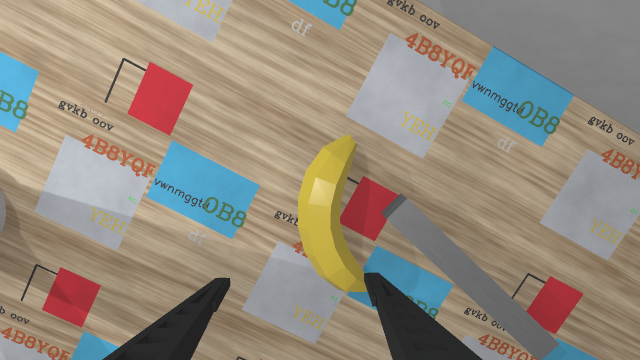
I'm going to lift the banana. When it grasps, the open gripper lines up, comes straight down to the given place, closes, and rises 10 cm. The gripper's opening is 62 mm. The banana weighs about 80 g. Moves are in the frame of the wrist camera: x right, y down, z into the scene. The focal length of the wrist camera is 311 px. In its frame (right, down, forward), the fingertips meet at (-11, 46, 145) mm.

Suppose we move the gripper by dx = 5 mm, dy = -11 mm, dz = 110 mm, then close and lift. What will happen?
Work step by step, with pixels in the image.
Open fingertips: (275, 223) and (351, 221)
Their height above the table: 12 mm
Way in: clear.
The fingers overlap it by 18 mm from their tips.
Width at the pads: 34 mm
Once gripped, the pads press on it about 5° from head-on.
Weight: about 80 g
Center of mass: (328, 222), 8 mm horizontally from the middle of where it's gripped
The pads can hold that.
Answer: It's held firmly, and lifts cleanly.
